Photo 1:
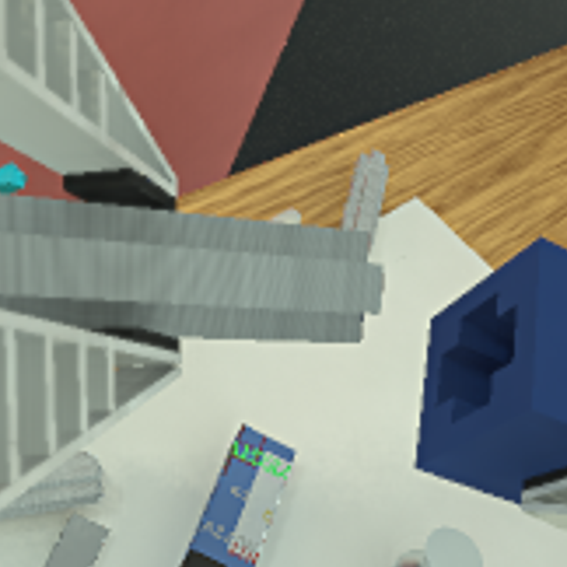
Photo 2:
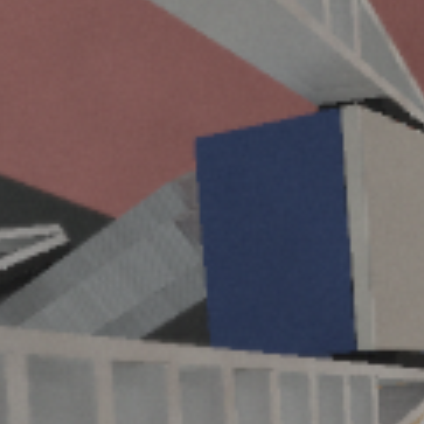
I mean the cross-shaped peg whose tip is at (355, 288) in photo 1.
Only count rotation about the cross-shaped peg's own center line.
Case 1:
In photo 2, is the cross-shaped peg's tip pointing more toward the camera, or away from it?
toward

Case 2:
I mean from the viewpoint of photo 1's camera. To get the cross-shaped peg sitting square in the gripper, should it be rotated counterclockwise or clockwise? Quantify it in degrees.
11° counterclockwise

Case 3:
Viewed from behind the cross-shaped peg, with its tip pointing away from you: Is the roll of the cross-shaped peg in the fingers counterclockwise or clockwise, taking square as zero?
clockwise

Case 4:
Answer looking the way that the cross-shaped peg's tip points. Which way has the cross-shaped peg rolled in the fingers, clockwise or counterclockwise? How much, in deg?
11° clockwise
